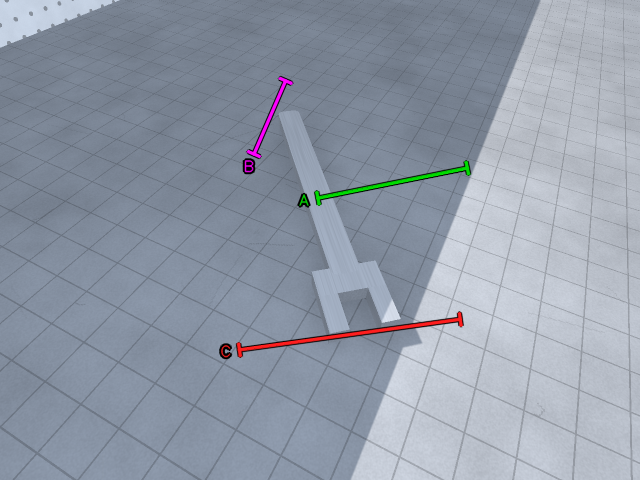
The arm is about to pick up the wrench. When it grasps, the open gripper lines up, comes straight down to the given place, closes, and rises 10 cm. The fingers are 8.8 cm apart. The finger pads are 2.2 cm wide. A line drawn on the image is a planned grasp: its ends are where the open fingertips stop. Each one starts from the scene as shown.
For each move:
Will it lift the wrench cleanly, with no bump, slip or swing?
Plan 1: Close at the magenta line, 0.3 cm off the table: No.
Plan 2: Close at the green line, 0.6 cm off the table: No.
